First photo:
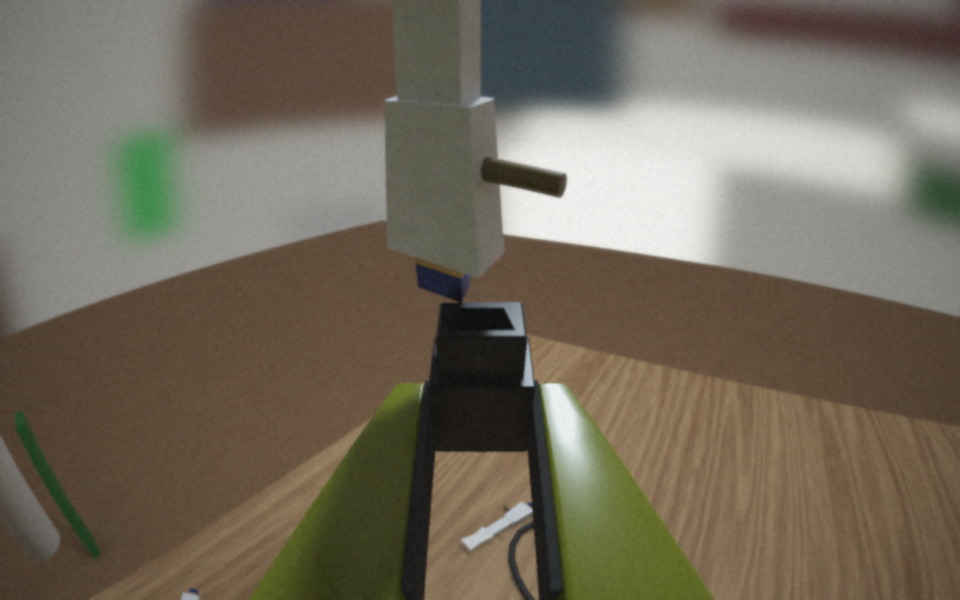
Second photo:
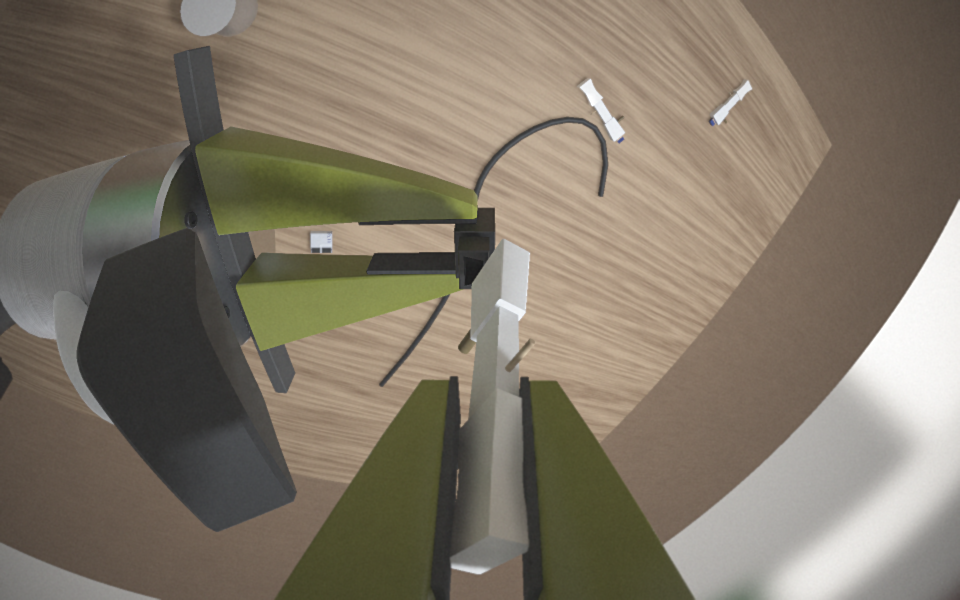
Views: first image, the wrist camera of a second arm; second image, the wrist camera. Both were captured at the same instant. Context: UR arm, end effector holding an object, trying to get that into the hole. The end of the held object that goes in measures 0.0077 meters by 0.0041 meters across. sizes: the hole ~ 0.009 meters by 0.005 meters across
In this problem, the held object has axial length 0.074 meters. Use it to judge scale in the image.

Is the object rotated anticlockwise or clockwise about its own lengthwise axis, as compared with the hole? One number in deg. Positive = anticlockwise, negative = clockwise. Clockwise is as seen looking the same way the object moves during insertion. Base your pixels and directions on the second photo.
-29.6
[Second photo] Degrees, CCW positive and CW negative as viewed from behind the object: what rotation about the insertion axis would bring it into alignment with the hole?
29.6°
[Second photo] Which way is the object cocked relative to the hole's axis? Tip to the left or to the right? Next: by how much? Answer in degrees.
Right, 2.4 deg
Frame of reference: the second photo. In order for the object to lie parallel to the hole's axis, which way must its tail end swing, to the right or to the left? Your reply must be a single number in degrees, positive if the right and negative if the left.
2.4
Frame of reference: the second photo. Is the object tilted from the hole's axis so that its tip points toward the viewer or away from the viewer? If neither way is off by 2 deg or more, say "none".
none
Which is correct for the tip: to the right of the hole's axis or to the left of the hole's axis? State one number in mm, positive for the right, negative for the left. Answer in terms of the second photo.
6.7
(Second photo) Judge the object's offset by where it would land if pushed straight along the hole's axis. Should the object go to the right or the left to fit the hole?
It should go to the left.
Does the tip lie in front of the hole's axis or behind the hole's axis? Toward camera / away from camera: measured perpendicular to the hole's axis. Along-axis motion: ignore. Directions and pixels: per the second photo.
In front
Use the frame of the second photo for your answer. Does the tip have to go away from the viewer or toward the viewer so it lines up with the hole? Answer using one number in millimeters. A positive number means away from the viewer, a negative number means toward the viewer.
5.2
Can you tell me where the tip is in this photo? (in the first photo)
(447, 288)
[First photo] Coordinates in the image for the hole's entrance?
(481, 318)
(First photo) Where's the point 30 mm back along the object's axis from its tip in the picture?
(437, 80)
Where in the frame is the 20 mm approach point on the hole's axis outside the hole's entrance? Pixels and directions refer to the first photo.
(481, 176)
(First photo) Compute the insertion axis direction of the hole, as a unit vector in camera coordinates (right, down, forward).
[0.00, 0.82, 0.58]
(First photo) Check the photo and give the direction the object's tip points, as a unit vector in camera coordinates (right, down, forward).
[0.00, 0.79, 0.61]
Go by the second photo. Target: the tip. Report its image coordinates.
(500, 254)
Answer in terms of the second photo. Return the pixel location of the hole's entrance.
(473, 271)
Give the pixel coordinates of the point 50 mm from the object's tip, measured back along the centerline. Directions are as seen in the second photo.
(492, 414)
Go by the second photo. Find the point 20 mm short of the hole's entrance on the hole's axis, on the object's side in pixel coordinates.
(470, 320)
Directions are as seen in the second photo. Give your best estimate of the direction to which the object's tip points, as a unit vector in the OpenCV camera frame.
[0.06, -0.58, 0.81]
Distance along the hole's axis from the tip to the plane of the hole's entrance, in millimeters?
0.3 mm
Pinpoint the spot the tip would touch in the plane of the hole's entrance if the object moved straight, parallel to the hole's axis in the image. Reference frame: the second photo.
(500, 254)
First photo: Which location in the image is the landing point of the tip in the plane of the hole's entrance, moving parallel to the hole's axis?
(447, 290)
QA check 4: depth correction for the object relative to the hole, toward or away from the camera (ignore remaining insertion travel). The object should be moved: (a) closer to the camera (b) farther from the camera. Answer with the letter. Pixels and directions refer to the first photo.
a
